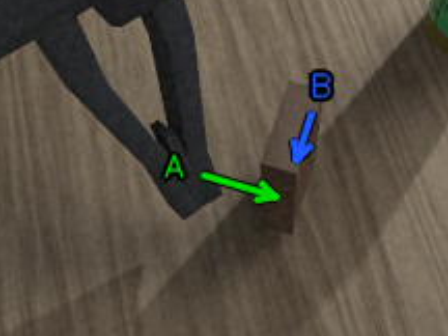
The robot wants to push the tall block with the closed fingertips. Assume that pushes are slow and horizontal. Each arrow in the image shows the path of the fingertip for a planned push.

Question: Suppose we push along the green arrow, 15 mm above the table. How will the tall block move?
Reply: It slides, and turns counterclockwise by about 35° (seen from above).

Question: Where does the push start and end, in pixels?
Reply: From [204, 175] to [275, 196]
